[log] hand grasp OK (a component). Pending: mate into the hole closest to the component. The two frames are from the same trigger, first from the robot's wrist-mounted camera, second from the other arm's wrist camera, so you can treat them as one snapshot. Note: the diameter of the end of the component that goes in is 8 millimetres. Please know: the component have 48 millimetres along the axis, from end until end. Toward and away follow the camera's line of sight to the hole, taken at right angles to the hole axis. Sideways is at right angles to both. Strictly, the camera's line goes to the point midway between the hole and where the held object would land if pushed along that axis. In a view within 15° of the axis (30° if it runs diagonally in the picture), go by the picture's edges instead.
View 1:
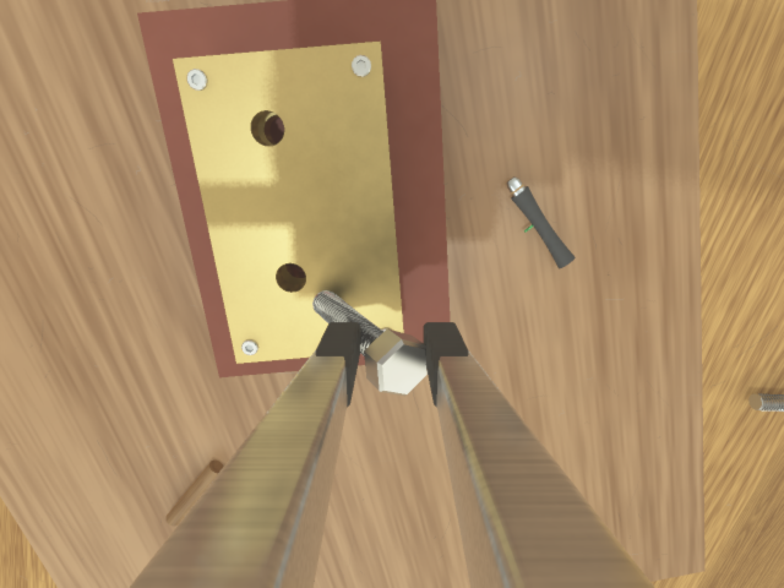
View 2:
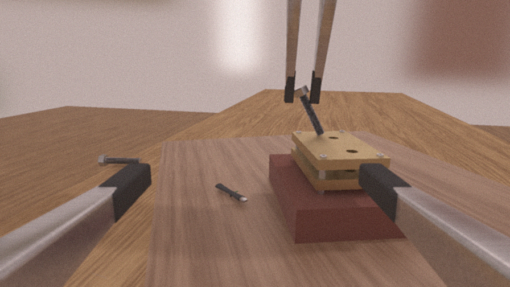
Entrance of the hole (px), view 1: (291, 277)
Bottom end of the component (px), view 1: (324, 302)
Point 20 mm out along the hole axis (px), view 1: (276, 299)
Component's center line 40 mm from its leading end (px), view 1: (387, 355)
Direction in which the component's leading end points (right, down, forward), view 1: [-0.49, -0.29, 0.82]
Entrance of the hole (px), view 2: (333, 137)
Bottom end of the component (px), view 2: (320, 134)
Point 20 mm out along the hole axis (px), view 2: (335, 116)
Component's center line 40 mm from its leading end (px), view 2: (302, 95)
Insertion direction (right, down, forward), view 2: [-0.01, 0.96, 0.26]
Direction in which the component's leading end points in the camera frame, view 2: [0.46, 0.86, 0.22]
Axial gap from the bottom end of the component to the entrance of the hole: 2 mm
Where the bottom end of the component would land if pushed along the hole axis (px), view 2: (320, 135)
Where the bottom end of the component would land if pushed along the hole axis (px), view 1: (324, 300)
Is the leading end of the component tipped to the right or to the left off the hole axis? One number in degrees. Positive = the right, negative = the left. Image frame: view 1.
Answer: -25
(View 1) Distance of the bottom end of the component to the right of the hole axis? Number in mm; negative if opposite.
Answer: 12
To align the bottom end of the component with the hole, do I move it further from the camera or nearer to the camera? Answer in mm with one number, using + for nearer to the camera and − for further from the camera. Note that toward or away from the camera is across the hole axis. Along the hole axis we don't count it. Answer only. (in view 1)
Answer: 2
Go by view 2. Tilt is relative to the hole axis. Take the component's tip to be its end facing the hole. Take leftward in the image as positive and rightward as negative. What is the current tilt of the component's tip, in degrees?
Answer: -27°
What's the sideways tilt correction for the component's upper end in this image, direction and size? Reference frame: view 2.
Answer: Right, 27°
